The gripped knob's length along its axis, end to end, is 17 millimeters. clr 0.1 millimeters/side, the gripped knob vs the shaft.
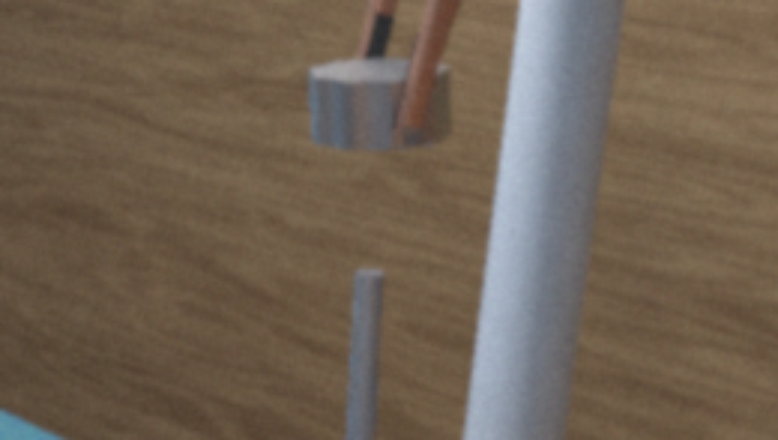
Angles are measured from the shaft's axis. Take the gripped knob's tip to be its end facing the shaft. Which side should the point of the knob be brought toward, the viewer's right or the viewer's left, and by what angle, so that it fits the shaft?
The viewer's left, 5°

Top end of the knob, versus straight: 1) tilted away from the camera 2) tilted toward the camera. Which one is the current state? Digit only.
2

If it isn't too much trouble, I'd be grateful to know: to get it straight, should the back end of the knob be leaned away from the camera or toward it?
Away

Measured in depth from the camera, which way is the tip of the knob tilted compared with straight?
Away from the camera
